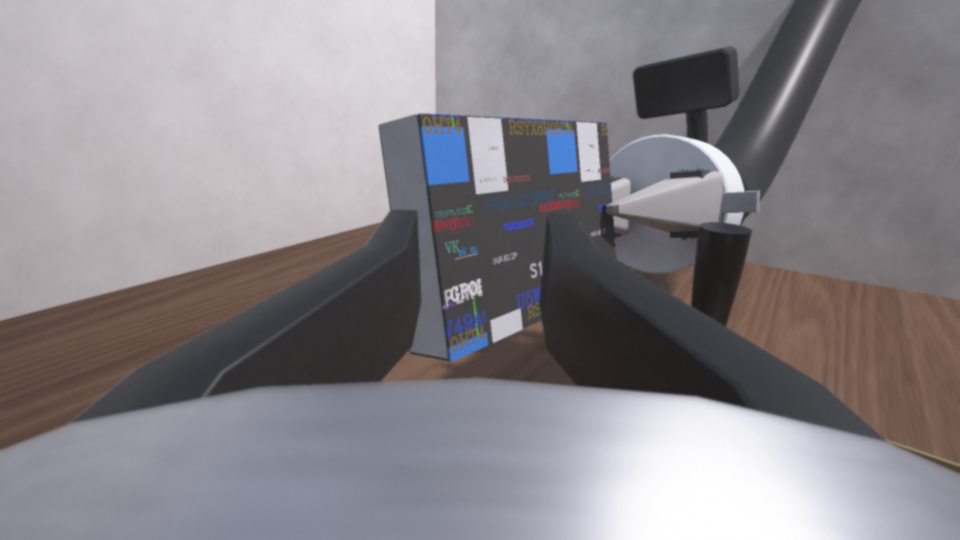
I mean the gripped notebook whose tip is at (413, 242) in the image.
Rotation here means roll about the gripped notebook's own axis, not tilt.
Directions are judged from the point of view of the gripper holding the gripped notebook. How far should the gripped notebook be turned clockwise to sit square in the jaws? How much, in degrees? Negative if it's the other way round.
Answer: -2
